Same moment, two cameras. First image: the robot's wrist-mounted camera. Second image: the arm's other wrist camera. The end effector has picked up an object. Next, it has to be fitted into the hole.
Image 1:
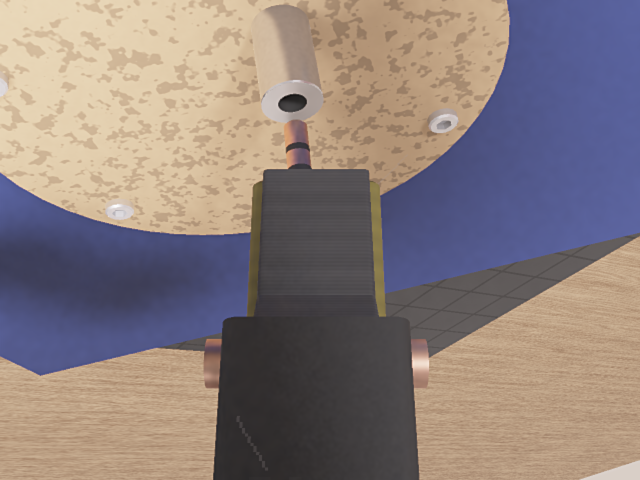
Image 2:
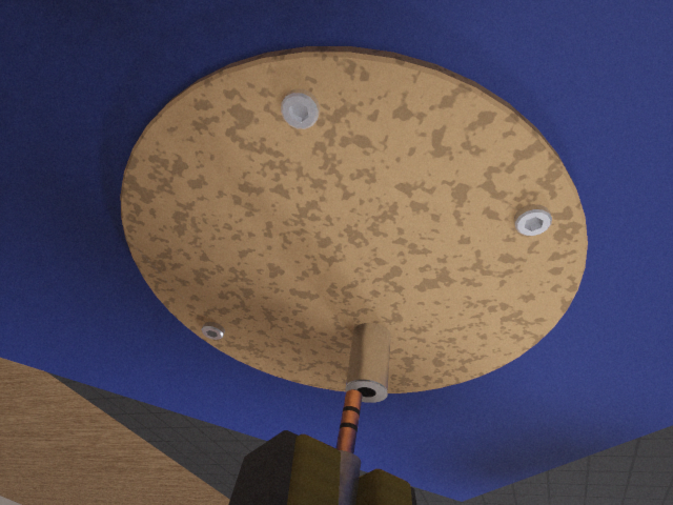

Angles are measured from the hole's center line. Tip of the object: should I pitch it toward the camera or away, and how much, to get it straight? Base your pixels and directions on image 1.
Away, 5°

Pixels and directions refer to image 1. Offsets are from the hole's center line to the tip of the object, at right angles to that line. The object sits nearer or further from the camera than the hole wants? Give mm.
Further, 3 mm.

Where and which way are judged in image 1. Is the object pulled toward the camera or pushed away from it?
pushed

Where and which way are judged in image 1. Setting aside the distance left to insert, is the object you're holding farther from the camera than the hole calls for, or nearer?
Farther

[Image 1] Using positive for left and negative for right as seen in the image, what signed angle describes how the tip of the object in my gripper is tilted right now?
-3°
